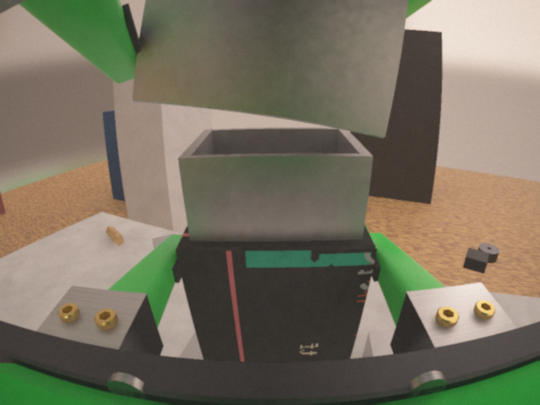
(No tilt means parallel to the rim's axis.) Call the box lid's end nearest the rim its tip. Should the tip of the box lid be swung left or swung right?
It should be swung right.
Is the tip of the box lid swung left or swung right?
It's swung left.
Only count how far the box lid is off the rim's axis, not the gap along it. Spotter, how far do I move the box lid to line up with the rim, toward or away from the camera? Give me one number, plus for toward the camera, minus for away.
-6.0 mm
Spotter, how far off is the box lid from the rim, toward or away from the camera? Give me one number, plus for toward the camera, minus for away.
+6.0 mm
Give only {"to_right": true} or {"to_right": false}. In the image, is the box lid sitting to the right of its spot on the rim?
{"to_right": false}
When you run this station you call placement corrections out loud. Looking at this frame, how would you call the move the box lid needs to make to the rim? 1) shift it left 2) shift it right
2
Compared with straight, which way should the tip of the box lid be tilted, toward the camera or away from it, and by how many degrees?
Away from the camera, 6°
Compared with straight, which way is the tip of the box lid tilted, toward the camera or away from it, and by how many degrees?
Toward the camera, 6°
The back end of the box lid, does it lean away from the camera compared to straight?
Yes
